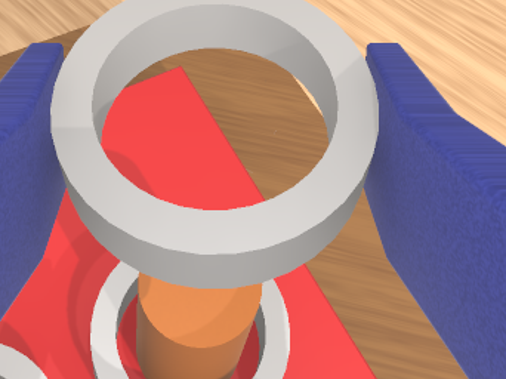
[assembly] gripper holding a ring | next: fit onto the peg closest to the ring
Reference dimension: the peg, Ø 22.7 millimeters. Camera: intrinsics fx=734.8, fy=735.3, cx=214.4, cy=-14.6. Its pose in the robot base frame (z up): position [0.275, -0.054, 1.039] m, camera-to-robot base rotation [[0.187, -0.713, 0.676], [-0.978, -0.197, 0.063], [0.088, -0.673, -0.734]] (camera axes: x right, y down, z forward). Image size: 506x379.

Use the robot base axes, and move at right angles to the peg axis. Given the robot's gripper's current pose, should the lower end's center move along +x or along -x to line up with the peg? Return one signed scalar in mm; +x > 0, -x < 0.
-1.8
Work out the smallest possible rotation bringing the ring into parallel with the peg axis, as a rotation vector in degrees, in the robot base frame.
[5, 0, 0]
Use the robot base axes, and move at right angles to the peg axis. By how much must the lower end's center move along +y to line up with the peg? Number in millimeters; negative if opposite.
-1.8
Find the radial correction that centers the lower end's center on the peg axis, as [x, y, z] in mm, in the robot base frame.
[-1.8, -1.8, 0.0]
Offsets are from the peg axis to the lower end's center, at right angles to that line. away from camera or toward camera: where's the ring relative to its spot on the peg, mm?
away from camera, 1.8 mm
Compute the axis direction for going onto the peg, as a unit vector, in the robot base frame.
[0.00, 0.00, -1.00]
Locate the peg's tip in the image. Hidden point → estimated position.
(200, 281)
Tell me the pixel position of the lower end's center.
(214, 137)
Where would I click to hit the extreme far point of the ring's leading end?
(236, 23)
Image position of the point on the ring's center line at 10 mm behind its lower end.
(214, 95)
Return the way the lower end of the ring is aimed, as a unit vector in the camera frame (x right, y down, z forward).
[0.00, 0.68, 0.73]
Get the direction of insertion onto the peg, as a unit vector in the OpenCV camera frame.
[-0.09, 0.67, 0.73]
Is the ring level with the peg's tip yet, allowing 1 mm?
no
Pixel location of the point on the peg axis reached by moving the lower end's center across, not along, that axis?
(225, 151)
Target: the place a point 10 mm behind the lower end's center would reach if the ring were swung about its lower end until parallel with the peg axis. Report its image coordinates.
(221, 96)
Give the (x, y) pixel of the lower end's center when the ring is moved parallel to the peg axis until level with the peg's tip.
(192, 269)
